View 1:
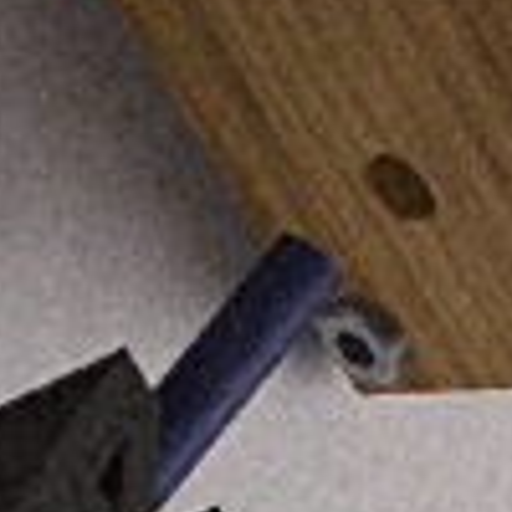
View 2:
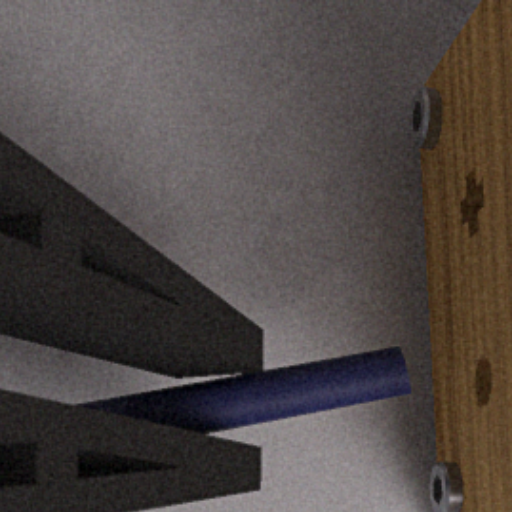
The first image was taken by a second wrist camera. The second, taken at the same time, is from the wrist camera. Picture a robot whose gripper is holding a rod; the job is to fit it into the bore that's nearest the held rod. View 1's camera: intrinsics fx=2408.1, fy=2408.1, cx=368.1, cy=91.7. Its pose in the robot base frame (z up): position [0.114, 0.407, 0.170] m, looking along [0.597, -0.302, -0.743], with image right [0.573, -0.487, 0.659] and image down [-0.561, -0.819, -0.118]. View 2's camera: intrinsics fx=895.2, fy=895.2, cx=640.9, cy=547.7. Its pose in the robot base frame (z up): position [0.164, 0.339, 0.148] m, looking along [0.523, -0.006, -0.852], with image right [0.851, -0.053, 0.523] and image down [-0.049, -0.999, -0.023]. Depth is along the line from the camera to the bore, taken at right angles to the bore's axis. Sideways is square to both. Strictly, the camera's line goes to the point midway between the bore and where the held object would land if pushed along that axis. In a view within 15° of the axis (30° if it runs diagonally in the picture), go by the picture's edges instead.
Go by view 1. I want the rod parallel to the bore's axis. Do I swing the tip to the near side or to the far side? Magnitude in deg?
17 degrees to the far side
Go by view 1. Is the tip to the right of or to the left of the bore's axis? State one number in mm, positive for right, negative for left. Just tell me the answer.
-0.8
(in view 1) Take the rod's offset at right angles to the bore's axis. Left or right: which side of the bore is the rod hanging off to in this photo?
left
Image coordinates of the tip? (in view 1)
(312,258)
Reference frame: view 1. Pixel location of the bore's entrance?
(398,189)
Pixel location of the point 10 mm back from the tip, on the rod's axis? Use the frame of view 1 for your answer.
(206,388)
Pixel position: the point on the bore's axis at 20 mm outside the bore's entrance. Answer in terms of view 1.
(195,399)
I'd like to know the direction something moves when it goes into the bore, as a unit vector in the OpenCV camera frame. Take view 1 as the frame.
[0.57, -0.56, 0.60]
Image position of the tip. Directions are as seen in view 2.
(404,370)
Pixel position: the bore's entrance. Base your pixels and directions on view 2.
(481,381)
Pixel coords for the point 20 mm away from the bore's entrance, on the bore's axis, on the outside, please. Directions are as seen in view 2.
(274,370)
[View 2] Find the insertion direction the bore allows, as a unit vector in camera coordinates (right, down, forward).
[0.85, -0.05, 0.52]
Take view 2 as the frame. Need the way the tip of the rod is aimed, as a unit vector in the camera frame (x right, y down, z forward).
[0.92, -0.25, 0.30]
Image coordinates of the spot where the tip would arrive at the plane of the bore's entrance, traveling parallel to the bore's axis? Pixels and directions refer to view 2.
(480,374)
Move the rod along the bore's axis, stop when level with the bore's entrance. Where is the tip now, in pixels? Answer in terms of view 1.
(388,180)
